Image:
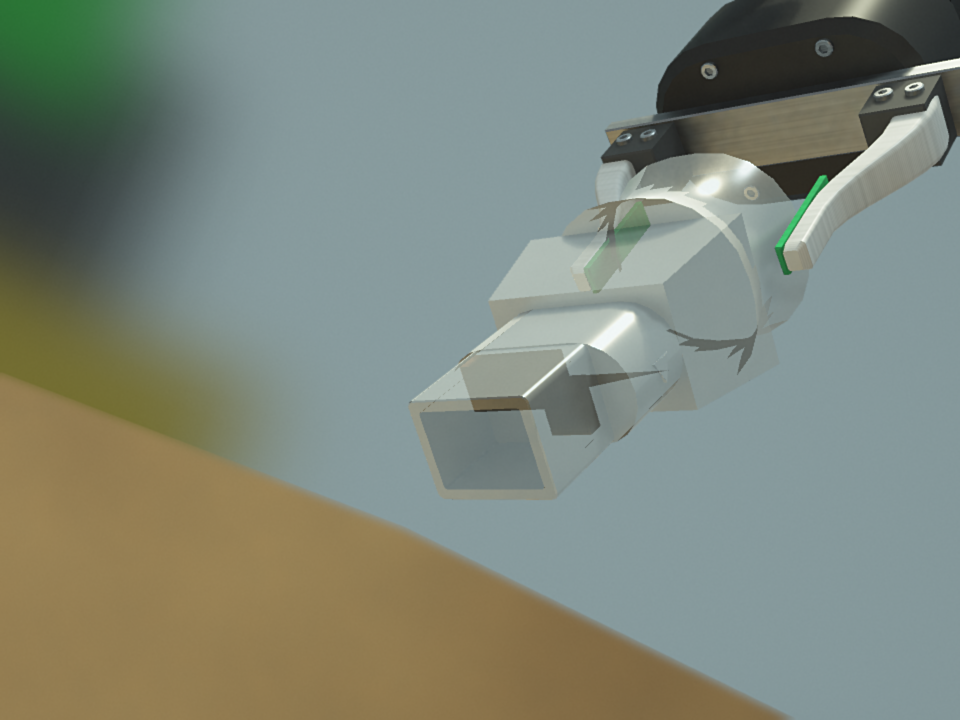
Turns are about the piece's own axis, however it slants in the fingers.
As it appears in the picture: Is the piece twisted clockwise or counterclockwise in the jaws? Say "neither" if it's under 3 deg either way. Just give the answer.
neither

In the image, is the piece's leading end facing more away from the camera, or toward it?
toward
